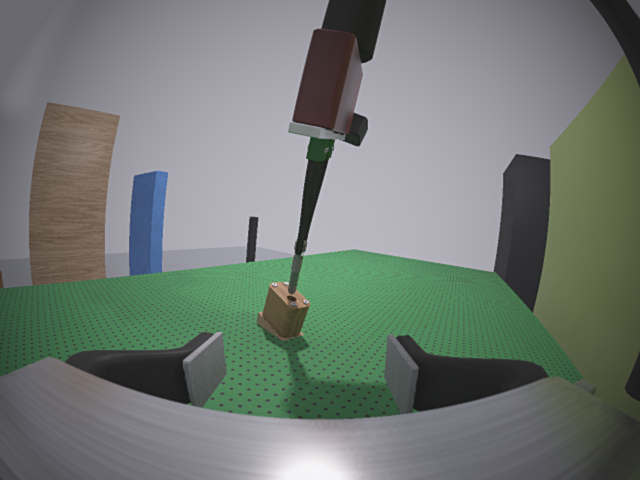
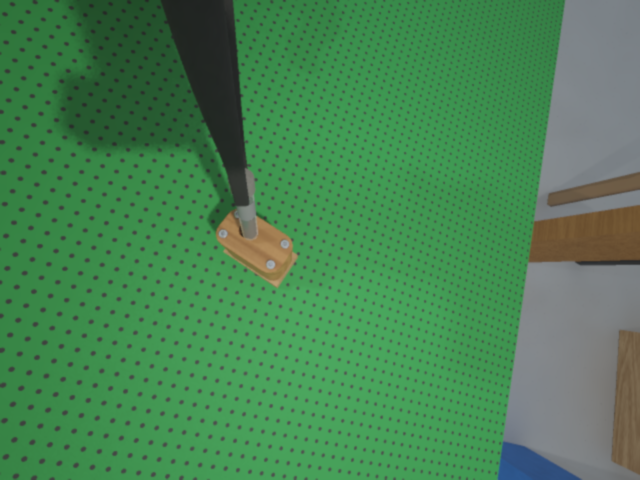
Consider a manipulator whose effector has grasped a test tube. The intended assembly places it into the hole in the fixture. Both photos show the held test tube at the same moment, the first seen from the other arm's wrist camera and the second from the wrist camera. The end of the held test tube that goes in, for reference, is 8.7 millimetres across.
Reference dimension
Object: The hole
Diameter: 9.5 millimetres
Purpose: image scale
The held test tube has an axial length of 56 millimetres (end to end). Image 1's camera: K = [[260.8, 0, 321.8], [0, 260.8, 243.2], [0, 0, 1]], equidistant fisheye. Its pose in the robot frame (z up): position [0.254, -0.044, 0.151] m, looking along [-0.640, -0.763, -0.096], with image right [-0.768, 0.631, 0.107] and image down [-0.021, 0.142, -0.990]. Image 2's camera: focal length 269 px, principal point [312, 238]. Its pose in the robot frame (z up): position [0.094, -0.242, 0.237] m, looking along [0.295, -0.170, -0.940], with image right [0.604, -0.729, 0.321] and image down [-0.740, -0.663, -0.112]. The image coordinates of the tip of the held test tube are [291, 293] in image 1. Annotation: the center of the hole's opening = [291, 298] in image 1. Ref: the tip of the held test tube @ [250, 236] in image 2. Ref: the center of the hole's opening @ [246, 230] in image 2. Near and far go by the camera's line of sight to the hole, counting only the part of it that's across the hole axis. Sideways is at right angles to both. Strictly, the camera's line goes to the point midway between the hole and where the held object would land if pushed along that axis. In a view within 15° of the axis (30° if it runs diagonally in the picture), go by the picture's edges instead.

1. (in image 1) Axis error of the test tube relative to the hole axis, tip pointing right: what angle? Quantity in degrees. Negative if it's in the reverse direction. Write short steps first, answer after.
Tip at [291, 293]
30 mm back along its center line: [296, 267]
If it were straight, that would be at [299, 266]
The difference has a component of 2.9 px left
At about 1.11 px/mm, that's 2.9 / 1.11 = 2.6 mm
Its tail end leans asin(2.6 / 30) = 5° that way, so its tip points right
Final answer: 5
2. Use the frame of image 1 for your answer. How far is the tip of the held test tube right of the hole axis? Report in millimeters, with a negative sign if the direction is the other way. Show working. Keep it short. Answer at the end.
Tip at [291, 293], hole at [291, 298]
Gap along the axis ≈ 1.9 mm
Pushed straight in, it lands at [290, 295]
Its miss has a component of 2.1 px left
Scale that way ≈ 1.05 px/mm
Offset = 2.1 / 1.05 = 2.0 mm
Final answer: -2.0
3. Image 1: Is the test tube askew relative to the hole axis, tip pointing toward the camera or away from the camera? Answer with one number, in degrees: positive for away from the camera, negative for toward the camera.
7
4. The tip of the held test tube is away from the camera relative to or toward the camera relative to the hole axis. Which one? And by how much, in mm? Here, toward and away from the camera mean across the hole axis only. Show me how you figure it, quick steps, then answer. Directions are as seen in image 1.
Image 1: tip at [291, 293], hole at [291, 298]
Image 2: tip at [250, 236], hole at [246, 230]
Let g be the gap along the axis, d the offset away from image 1's camera, and s the offset to the right in image 1
s ≈ -2.0 mm
In image 1 it looks 4.0 mm out along the axis: 0.86 g + 0.51 d = 4.0
In image 2 it looks -4.1 mm out along the axis: 0.34 g - 0.91 d + 0.25 s = -4.1
Solving: g = 1.9 mm, d = 4.7 mm
Final answer: Away, 4.7 mm
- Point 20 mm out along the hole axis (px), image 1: [297, 280]
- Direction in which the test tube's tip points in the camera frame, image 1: [-0.21, 0.89, 0.41]
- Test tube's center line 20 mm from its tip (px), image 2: [248, 220]
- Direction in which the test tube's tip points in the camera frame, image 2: [-0.14, 0.41, 0.90]
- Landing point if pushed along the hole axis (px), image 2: [251, 236]
